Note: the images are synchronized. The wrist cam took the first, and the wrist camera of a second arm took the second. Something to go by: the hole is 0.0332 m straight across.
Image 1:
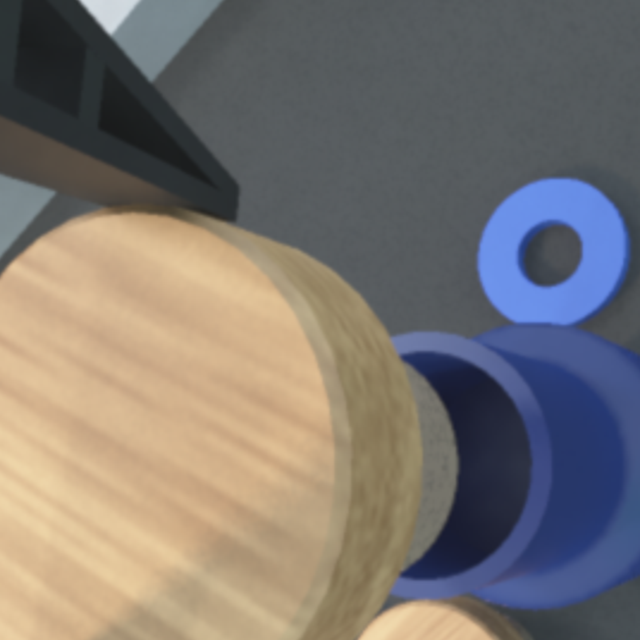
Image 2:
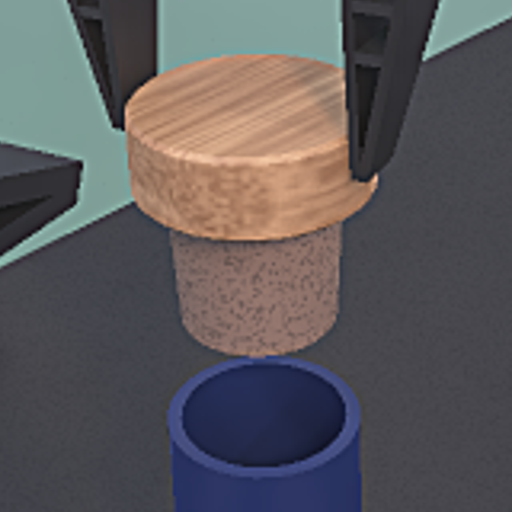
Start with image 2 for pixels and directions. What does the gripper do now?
It's lined up and straight, so slide it straight in.
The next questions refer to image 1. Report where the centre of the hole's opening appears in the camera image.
(419, 466)
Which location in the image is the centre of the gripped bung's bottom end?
(342, 466)
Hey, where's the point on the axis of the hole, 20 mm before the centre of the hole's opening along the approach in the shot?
(359, 466)
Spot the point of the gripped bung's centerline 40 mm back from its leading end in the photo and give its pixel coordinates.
(145, 466)
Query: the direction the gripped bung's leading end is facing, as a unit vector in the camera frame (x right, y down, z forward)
[0.48, -0.03, 0.88]
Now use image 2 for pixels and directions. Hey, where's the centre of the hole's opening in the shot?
(263, 412)
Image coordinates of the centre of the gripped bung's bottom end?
(259, 310)
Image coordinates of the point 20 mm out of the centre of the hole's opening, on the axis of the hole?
(260, 329)
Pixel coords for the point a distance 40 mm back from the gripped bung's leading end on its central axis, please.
(251, 124)
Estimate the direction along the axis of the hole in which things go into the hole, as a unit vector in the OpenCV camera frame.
[0.05, 0.91, 0.42]
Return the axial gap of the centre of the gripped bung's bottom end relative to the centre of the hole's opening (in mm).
24.6 mm
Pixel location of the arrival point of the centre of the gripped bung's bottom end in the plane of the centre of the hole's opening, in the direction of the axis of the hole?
(263, 412)
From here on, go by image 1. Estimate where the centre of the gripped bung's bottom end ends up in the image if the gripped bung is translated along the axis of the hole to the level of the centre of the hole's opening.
(419, 466)
